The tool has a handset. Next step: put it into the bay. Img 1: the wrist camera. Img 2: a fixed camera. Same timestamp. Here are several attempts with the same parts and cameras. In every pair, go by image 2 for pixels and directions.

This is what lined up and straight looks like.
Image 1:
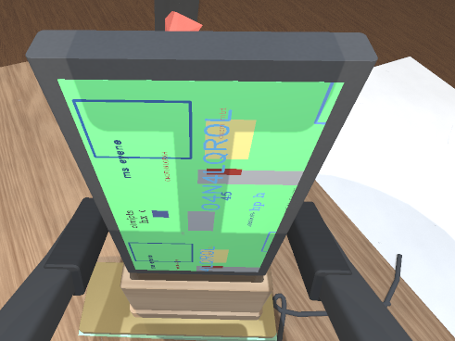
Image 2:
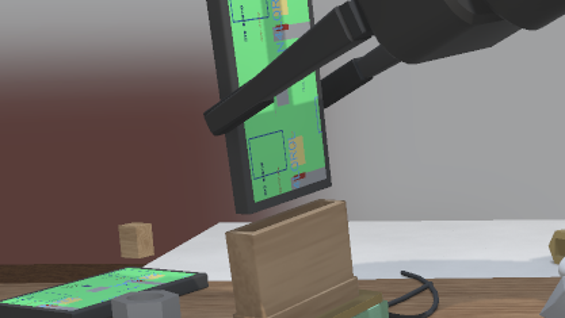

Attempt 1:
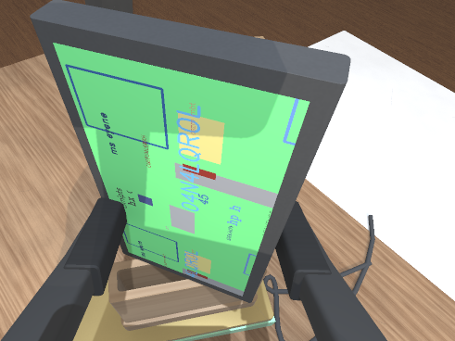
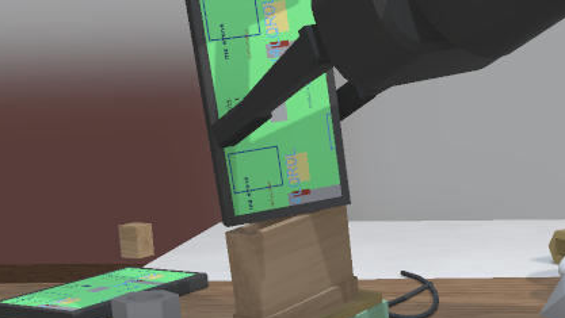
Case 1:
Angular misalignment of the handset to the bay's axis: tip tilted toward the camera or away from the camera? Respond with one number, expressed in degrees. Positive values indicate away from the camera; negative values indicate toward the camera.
-1.9

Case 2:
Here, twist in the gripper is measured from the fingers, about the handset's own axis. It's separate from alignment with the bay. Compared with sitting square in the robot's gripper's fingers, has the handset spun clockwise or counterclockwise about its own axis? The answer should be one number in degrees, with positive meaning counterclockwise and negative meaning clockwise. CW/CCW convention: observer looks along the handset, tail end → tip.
-20.3

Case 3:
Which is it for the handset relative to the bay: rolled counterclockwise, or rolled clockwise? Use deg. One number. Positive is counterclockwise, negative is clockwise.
-32.1

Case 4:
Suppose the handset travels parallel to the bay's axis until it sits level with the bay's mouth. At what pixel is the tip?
[288, 215]

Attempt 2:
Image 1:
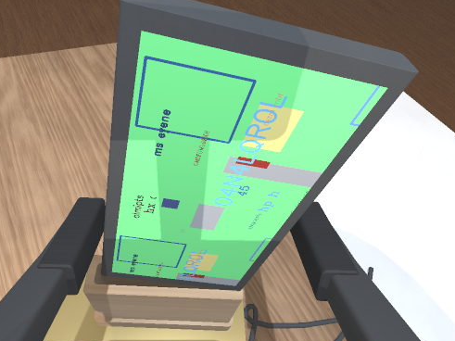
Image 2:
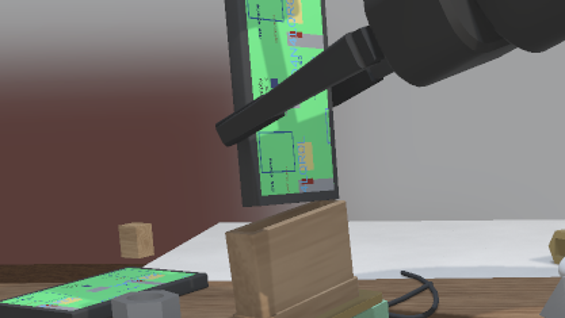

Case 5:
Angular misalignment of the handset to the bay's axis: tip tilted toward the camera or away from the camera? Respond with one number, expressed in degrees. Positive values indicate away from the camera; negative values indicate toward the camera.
-10.4

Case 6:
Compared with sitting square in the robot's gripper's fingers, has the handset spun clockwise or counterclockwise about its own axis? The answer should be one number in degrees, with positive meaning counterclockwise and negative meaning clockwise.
0.9

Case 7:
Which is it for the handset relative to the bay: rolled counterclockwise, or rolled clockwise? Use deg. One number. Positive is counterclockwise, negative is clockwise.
0.0

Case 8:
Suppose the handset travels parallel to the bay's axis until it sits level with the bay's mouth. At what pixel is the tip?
[294, 214]

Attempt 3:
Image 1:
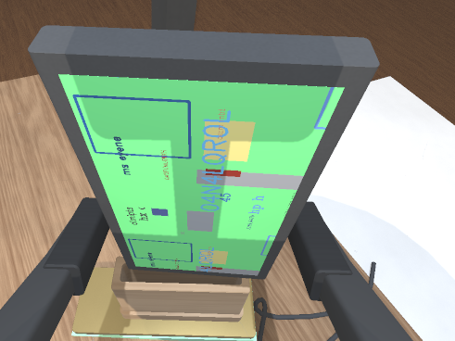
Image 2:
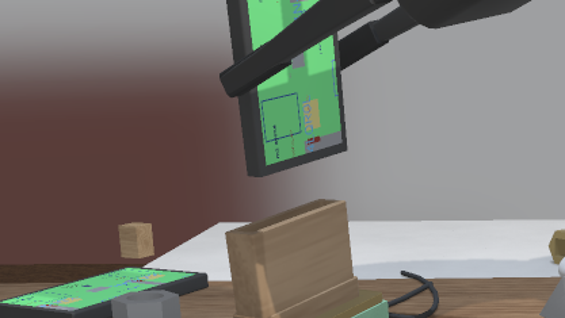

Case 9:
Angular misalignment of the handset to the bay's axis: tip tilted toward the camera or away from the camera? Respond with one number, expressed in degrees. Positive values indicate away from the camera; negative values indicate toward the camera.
1.9

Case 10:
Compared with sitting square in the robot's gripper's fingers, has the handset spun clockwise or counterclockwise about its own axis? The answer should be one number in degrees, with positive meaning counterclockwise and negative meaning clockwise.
-3.2

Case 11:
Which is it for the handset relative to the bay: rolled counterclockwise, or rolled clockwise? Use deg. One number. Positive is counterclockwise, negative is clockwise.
-3.2

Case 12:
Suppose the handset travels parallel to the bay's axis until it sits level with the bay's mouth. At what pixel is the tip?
[305, 212]

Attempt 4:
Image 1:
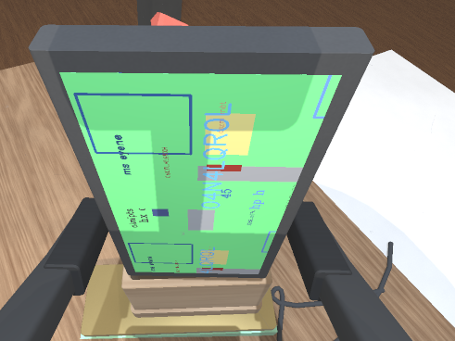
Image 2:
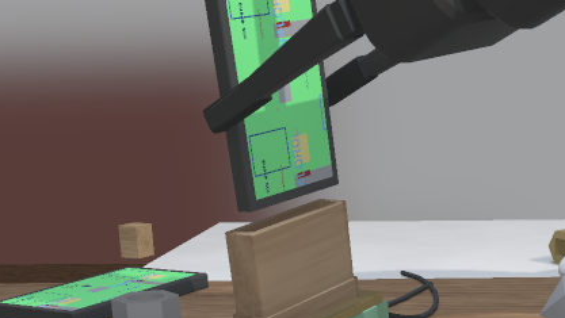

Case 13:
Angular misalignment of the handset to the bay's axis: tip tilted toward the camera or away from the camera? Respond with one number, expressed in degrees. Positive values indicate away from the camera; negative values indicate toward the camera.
-1.1

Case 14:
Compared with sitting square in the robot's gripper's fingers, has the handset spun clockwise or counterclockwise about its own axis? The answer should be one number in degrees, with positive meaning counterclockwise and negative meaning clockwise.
0.0

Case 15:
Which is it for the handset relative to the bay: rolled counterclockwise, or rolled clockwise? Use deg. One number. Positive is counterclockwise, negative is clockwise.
-3.1

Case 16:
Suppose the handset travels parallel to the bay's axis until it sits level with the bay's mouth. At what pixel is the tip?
[292, 216]
